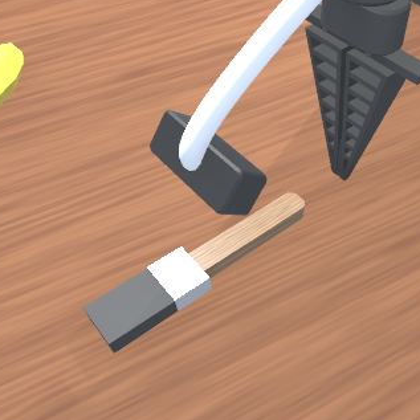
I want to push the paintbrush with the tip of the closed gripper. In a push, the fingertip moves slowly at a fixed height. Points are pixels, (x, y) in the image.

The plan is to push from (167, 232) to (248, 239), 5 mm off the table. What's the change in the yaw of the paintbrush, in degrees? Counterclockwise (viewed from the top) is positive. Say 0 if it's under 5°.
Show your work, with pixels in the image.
In the image, it goes mostly right.
The center of mass is at (197, 267).
The push's line passes above the center of mass.
Pushing right, above the center of mass, turns it clockwise.
Answer: -13
